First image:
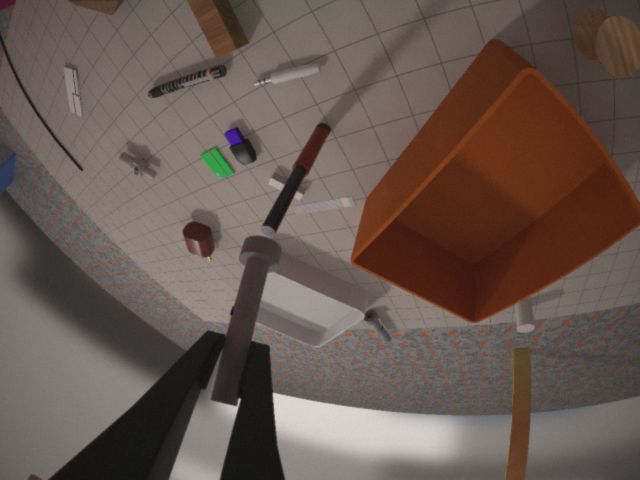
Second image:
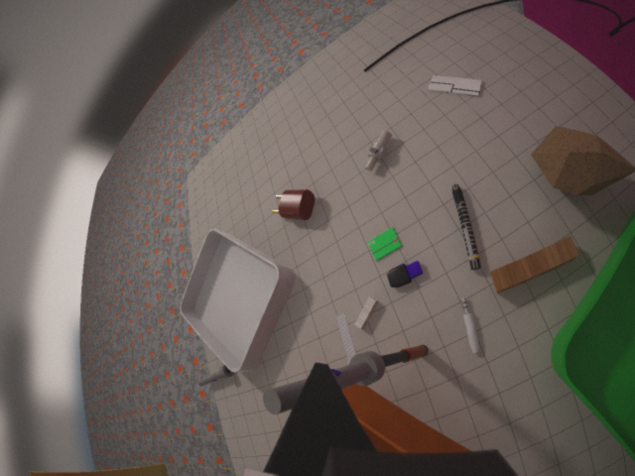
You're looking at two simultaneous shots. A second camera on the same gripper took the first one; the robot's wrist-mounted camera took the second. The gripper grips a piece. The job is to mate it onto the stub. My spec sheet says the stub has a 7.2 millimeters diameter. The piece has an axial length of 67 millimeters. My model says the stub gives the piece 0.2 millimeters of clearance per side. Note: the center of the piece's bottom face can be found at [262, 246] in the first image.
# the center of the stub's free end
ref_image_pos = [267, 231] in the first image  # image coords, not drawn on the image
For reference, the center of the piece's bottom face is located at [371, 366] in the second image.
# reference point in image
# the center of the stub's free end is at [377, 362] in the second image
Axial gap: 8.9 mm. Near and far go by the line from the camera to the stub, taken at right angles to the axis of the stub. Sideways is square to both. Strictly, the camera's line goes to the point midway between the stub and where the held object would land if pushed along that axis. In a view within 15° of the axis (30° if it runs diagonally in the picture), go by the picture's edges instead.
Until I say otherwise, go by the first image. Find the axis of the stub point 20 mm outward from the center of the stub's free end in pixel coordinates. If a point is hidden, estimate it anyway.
[250, 265]
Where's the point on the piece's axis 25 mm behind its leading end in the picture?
[248, 298]
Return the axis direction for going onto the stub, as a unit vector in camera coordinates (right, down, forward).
[0.28, -0.74, 0.62]
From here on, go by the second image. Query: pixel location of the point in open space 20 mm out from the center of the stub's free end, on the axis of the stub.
[361, 366]
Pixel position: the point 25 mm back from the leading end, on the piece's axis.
[342, 377]
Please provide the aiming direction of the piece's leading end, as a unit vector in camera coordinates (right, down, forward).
[0.67, 0.12, 0.73]
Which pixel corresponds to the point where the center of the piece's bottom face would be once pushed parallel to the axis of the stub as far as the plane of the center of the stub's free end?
[377, 364]
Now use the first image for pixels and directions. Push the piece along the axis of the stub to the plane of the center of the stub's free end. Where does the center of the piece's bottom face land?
[270, 231]
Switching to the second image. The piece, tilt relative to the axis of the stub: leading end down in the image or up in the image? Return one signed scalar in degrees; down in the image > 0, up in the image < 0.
-5
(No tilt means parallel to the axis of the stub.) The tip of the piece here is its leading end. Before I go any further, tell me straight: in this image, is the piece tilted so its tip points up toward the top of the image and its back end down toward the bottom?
Yes
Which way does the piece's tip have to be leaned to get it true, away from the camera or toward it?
Away
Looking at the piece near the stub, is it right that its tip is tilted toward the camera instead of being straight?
Yes
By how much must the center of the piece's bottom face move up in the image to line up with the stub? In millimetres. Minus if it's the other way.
1.1
